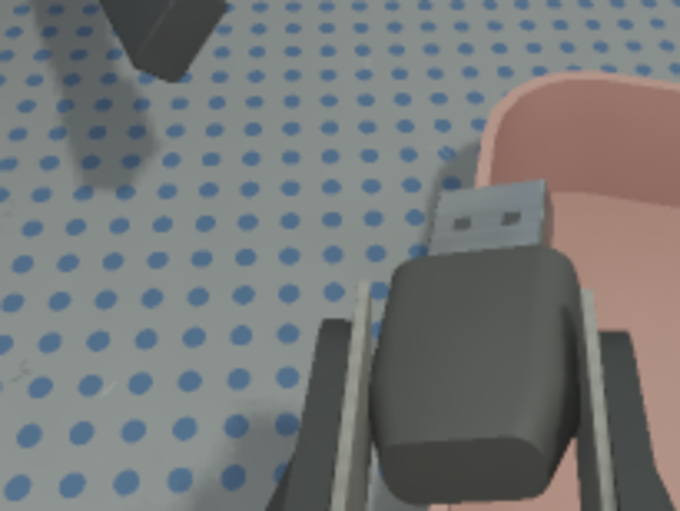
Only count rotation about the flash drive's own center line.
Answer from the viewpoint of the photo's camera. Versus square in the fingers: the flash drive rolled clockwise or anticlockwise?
anticlockwise
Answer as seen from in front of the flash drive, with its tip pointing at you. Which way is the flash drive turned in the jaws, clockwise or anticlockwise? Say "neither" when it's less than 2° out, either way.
clockwise
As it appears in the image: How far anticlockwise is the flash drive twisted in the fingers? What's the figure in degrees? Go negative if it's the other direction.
15.0
